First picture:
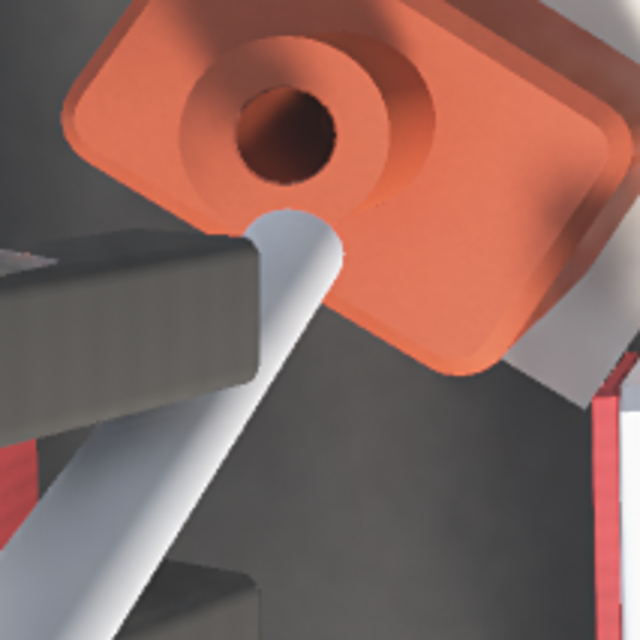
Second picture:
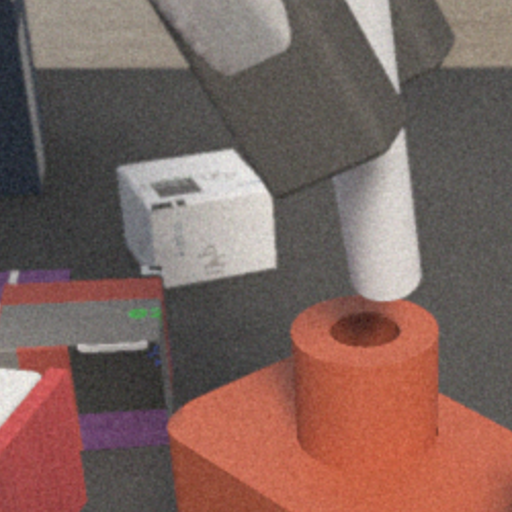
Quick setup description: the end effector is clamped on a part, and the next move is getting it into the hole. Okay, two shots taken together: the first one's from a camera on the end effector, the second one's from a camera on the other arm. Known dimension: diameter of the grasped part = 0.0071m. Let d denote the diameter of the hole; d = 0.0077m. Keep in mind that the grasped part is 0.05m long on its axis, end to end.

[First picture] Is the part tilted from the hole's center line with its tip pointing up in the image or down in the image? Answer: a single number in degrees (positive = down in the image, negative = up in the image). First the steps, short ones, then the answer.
Tip at [292, 252]
30 mm back along its center line: [114, 511]
If it were straight, that would be at [101, 336]
The difference has a component of 172.7 px down in the image
At about 17.62 px/mm, that's 172.7 / 17.62 = 9.8 mm
Its back end leans asin(9.8 / 30) = 19° that way, so its tip points up in the image
Answer: -19
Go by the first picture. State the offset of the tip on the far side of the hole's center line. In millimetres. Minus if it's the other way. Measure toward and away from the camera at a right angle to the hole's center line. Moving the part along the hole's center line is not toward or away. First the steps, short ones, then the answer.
The first picture: tip at [292, 252], hole at [285, 135]
The second picture: tip at [386, 275], hole at [365, 329]
Let g be the gap along the axis, d the offset away from the first picture's camera, and s the offset downward in the first picture
s ≈ 8.7 mm
In the first picture it looks 1.4 mm out along the axis: 0.33 g + 0.94 d - 0.09 s = 1.4
In the second picture it looks 5.5 mm out along the axis: 0.87 g - 0.03 d - 0.49 s = 5.5
Solving: g = 11.2 mm, d = -1.6 mm
Answer: -1.6
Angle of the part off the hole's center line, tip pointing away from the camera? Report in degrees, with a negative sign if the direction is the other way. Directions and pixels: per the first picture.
-7
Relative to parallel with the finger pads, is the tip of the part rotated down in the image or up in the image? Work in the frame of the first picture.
up
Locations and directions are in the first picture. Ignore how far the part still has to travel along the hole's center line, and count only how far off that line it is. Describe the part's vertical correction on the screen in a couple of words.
Move it up
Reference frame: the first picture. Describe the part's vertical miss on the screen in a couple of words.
Too far down
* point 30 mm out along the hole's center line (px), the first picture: [111, 177]
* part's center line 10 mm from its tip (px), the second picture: [375, 205]
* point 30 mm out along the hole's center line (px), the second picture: [357, 68]
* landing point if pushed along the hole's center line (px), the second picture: [387, 368]
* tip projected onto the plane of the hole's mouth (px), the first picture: [341, 230]
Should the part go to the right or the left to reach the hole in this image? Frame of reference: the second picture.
The left
